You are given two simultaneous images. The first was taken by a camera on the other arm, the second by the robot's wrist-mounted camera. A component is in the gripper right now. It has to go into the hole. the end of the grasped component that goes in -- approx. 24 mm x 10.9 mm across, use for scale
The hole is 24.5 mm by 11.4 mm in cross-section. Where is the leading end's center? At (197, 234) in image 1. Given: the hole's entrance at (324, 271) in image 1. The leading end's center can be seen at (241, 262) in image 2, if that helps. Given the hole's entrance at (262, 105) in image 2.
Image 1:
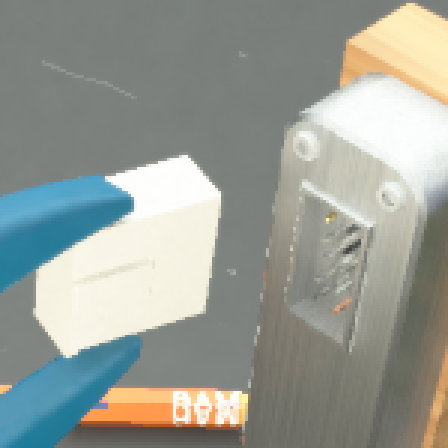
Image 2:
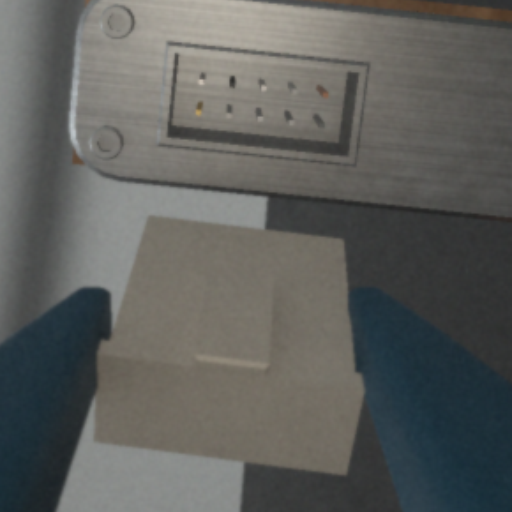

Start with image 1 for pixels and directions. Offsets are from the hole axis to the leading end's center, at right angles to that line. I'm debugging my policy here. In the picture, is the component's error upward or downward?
Upward

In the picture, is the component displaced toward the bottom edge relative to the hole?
No

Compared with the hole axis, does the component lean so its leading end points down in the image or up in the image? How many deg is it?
Down, 15°

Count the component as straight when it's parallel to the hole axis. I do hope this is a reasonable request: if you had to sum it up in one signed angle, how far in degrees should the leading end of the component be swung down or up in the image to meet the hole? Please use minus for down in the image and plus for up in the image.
+15°

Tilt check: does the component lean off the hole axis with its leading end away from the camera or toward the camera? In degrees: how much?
Toward, 8°

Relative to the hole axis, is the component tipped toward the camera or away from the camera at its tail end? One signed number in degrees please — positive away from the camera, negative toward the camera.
+8

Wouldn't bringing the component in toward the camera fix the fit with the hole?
Yes

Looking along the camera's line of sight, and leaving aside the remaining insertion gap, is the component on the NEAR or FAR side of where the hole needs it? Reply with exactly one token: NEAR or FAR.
FAR

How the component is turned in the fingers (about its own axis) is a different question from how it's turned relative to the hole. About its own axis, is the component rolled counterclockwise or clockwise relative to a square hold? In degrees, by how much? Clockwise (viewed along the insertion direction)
Clockwise, 6°
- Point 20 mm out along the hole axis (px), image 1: (236, 332)
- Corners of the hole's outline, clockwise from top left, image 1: (305, 193), (363, 229), (342, 345), (287, 309)
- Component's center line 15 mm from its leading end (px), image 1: (113, 259)
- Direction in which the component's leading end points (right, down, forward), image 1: [0.92, -0.28, 0.28]
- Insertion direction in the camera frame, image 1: [0.76, -0.49, 0.43]
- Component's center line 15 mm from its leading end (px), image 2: (232, 343)
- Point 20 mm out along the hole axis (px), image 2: (269, 130)
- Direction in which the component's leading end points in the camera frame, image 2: [0.08, -0.41, 0.91]
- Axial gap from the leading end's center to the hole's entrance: 8.9 mm
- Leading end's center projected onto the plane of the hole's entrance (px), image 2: (240, 240)
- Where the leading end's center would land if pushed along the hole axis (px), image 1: (235, 209)

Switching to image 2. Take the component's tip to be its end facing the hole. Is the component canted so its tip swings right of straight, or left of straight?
Right

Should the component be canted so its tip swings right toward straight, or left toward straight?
Left

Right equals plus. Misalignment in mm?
-2.9 mm
